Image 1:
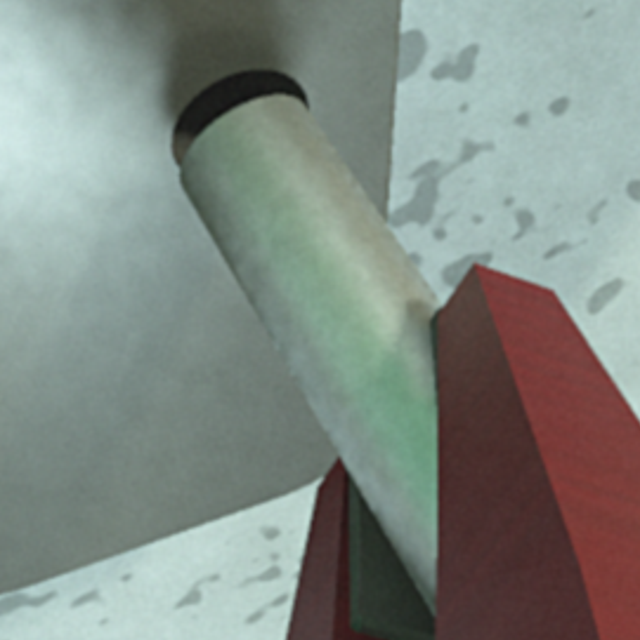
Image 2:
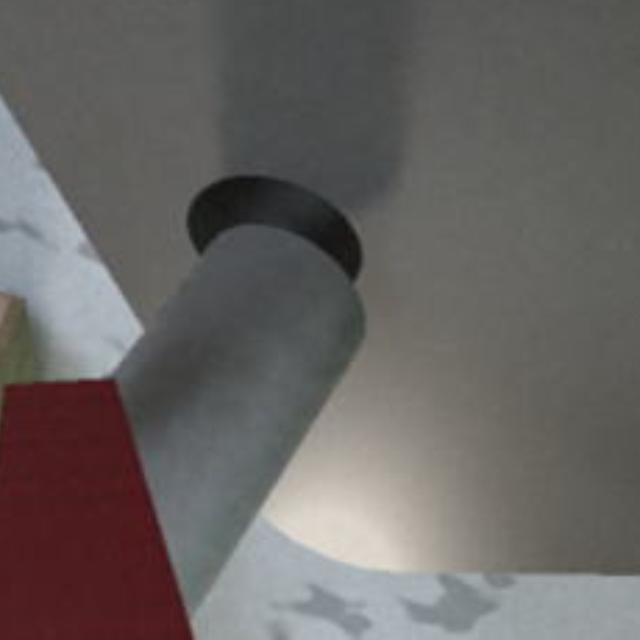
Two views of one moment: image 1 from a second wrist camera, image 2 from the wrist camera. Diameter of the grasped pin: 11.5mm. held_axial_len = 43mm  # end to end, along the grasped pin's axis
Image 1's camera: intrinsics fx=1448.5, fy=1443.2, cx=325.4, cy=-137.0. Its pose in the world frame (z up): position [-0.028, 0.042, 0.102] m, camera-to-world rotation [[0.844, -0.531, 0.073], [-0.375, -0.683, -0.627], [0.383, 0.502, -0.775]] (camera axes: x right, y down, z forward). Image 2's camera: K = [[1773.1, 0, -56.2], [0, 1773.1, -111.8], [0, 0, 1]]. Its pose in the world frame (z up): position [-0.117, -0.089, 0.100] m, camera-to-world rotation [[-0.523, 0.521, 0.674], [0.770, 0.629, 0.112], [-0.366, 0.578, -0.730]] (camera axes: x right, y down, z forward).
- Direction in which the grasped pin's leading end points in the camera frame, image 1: [-0.50, -0.61, 0.61]
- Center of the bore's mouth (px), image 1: (241, 127)
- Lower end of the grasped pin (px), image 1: (245, 148)

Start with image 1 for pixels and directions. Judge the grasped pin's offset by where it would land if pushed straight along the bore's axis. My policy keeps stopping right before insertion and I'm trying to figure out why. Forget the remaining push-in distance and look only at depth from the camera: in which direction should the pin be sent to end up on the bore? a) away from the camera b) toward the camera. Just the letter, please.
a

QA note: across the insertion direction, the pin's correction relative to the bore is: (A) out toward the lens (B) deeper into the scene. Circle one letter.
B

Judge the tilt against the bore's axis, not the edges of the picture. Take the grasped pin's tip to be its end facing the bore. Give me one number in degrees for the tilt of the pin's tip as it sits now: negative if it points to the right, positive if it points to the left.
+4°

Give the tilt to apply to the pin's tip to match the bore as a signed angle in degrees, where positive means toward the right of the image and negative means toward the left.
+4°
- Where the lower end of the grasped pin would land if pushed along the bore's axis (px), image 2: (295, 255)
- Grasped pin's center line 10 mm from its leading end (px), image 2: (214, 397)
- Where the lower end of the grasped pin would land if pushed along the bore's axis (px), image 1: (228, 117)
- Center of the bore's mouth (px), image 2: (273, 240)
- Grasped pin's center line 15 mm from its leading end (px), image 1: (342, 300)
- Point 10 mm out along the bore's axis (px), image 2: (236, 355)
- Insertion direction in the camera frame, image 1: [-0.38, -0.50, 0.78]

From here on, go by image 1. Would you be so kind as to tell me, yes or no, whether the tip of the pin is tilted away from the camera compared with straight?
No

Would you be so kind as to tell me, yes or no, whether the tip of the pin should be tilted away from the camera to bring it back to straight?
Yes
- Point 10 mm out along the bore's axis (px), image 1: (285, 212)
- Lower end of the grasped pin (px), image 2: (283, 297)

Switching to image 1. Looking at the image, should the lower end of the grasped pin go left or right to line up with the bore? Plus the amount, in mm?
0 mm

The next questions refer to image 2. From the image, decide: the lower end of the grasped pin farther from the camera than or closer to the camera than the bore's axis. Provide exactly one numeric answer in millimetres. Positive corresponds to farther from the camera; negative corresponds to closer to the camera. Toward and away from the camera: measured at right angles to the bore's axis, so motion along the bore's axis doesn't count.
+1

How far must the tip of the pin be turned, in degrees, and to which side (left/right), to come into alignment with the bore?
13 degrees, left
